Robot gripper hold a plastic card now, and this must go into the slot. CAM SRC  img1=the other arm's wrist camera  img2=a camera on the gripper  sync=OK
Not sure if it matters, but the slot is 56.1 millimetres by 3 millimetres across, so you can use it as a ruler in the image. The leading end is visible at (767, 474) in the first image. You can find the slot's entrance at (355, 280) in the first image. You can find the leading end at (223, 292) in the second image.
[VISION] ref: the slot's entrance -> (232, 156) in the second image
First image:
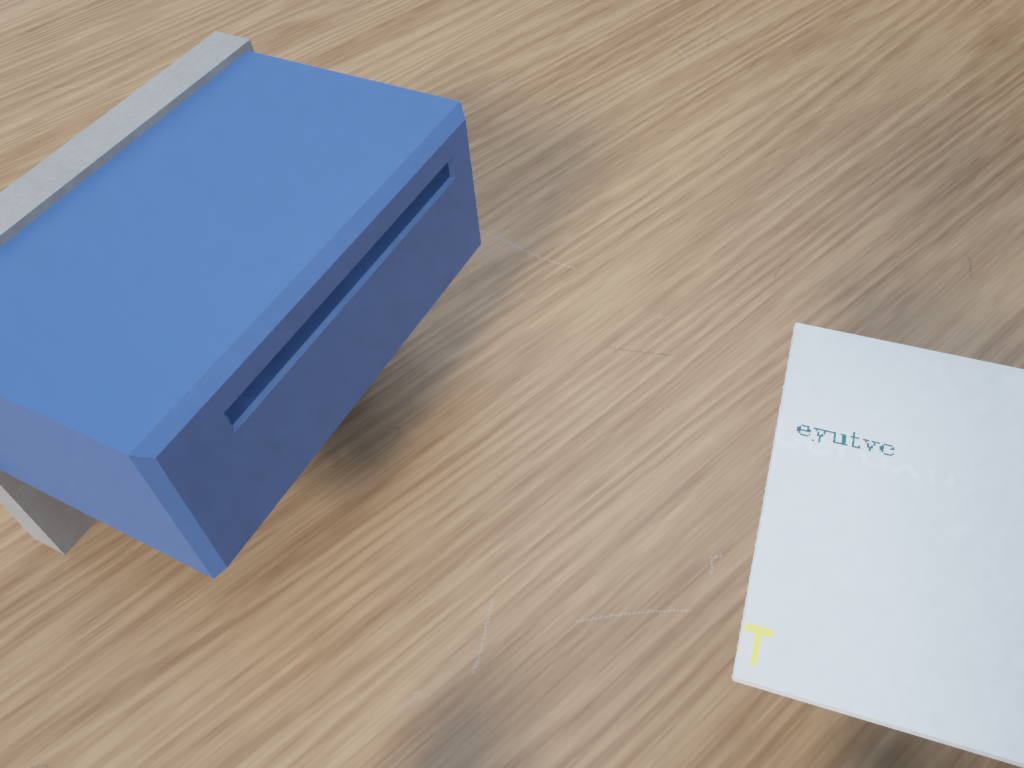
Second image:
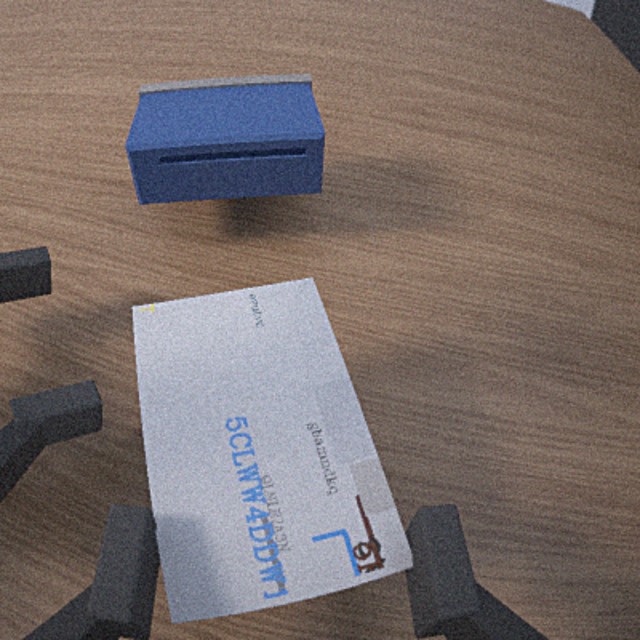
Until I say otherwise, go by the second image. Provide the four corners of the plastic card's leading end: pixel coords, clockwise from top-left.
(136, 305), (307, 277), (307, 279), (137, 307)
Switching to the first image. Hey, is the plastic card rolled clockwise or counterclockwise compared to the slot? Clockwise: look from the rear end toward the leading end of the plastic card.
clockwise
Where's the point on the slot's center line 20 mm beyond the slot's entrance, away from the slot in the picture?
(475, 320)
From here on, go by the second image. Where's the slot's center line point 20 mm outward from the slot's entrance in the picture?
(233, 187)
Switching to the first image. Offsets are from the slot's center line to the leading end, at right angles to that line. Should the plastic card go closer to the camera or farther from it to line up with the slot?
Closer
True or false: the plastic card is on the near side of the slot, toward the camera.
False
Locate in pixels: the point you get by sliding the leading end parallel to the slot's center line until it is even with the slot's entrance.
(348, 324)
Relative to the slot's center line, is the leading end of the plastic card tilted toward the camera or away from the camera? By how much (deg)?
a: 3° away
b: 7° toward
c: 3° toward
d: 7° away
b
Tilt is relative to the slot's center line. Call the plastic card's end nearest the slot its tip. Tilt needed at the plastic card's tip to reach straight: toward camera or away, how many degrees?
Away, 7°
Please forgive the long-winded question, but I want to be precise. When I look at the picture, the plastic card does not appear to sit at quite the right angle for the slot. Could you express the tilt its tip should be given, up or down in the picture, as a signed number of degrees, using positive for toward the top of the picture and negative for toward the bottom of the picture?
+6°
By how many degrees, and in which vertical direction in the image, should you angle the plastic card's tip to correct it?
6° up
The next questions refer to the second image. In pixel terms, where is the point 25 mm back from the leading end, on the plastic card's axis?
(239, 366)
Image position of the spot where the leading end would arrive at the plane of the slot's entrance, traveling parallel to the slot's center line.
(223, 168)
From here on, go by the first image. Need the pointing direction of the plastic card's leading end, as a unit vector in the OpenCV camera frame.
[-0.95, -0.23, 0.22]
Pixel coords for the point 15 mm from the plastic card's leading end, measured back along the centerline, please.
(895, 505)
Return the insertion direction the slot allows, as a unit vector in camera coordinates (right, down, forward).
[-0.88, -0.32, 0.35]
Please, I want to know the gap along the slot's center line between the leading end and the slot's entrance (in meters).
0.063
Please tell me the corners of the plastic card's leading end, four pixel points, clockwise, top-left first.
(793, 328), (734, 664), (733, 667), (792, 333)
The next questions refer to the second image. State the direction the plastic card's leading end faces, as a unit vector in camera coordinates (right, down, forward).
[-0.22, -0.72, 0.66]
